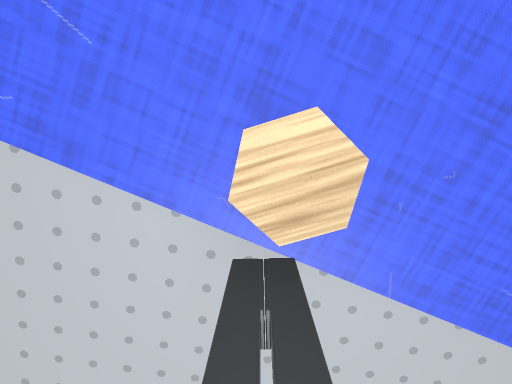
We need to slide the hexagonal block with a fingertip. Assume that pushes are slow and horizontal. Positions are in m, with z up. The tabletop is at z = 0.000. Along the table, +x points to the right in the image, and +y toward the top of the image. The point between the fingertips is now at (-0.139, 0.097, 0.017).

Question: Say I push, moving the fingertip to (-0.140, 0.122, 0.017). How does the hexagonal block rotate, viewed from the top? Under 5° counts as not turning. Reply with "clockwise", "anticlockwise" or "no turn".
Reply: clockwise

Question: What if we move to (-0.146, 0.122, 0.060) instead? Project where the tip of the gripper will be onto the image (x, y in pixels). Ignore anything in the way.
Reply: (225, 273)

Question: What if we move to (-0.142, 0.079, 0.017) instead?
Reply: (253, 320)

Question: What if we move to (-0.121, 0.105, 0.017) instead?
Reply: (316, 255)

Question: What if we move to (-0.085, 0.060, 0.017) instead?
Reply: (404, 364)

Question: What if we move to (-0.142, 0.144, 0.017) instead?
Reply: (254, 138)
